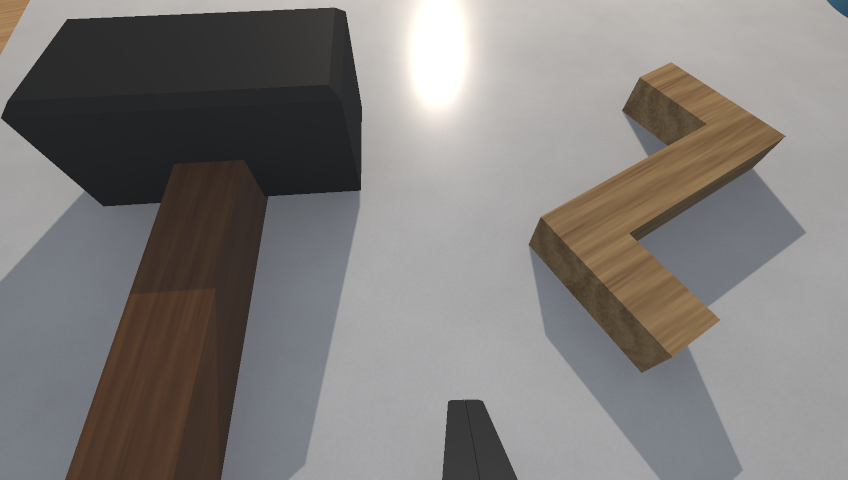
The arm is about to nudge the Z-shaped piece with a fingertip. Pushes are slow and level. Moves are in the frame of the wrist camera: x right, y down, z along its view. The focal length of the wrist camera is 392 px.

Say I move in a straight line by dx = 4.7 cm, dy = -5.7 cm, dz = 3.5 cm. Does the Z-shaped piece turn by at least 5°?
Yes

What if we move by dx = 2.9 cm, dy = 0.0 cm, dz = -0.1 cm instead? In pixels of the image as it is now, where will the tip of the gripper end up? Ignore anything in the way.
(580, 411)

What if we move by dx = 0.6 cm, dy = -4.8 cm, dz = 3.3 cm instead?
(472, 223)

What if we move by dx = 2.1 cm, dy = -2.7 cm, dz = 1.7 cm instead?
(532, 292)

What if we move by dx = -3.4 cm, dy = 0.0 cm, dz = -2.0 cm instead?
(301, 454)
